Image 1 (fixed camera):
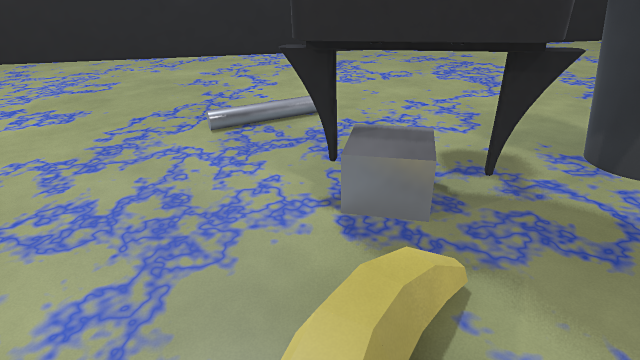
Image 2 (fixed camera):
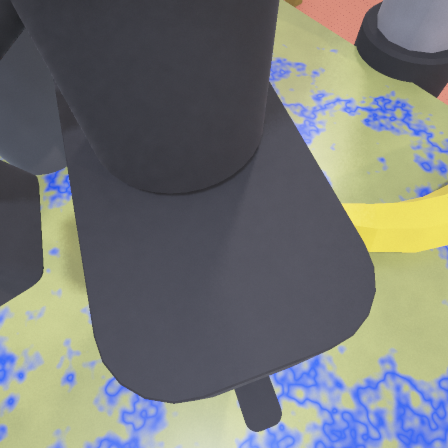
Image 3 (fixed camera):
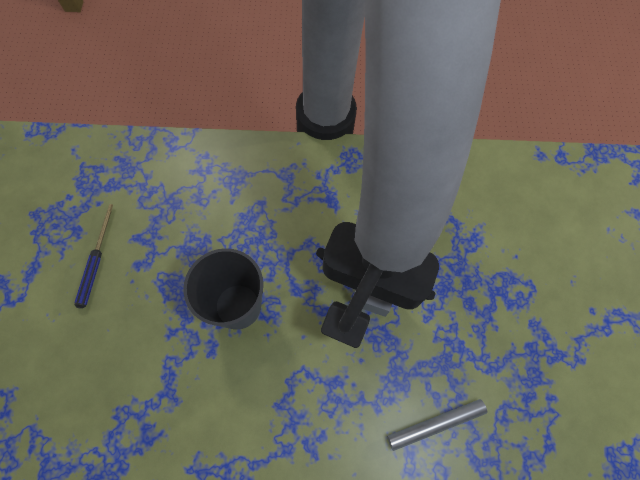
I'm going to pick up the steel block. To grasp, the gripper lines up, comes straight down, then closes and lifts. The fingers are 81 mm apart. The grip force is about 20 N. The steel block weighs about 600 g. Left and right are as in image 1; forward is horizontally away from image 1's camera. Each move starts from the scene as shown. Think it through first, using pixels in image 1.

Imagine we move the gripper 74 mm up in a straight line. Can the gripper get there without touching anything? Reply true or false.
Path of the gripper's tip: (406, 165) to (419, 21)
Height above the table: 20 mm to 95 mm
Nothing is in the way.
Answer: true

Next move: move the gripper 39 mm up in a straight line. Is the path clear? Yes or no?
Path of the gripper's tip: (406, 165) to (413, 95)
Height above the table: 20 mm to 60 mm
Nothing is in the way.
Answer: Yes

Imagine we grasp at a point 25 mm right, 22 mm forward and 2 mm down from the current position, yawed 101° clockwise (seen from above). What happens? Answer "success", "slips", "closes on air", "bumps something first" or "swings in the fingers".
Open fingertips: (425, 179) and (451, 130)
Their height above the table: 19 mm
Way in: a finger hits the steel block at (433, 154).
Answer: bumps something first

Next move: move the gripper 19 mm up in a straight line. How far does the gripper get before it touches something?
Path of the gripper's tip: (406, 165) to (409, 132)
Height above the table: 20 mm to 40 mm
Nothing is in the way.
Answer: All the way

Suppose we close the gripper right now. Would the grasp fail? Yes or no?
Open fingertips: (336, 159) and (485, 172)
Their height above the table: 20 mm
Way in: clear.
The fingers overlap it by 14 mm from their tips.
Width at the pads: 46 mm
Once gripped, the pads press on it head-on.
Weight: about 600 g
Center of mass: (388, 168), 1 mm horizontally from the middle of where it's gripped
The pads can hold that.
Answer: No

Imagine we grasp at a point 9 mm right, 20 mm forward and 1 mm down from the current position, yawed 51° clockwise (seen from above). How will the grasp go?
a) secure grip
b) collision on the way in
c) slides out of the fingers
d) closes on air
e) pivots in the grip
Open fingertips: (378, 132) and (461, 181)
Their height above the table: 19 mm
Way in: clear.
The fingers overlap it by 16 mm from their tips.
They meet a corner or a slope.
That's too steep for friction to hold.
Answer: c
